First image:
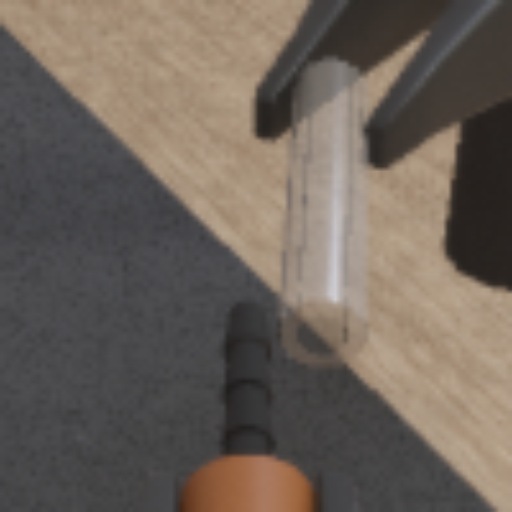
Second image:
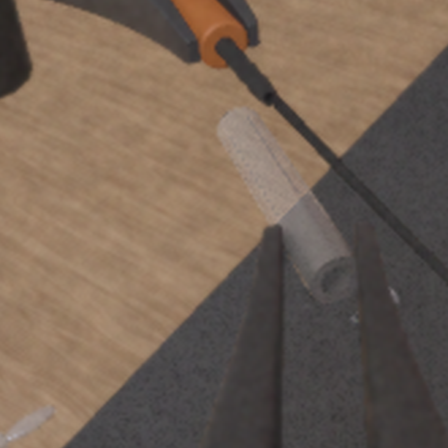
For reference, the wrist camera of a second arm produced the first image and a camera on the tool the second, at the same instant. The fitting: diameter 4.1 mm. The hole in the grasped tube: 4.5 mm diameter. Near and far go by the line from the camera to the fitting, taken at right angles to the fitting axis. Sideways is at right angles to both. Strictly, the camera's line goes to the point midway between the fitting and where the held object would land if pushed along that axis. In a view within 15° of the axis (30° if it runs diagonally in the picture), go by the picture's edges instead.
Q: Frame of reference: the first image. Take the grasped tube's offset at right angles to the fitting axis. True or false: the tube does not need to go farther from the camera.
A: True

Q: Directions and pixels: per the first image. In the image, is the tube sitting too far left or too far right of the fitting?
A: Right

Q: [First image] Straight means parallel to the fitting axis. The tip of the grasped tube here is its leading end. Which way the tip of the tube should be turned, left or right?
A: It should be turned to the right.

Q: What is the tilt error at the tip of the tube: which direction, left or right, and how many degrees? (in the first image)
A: Left, 3°
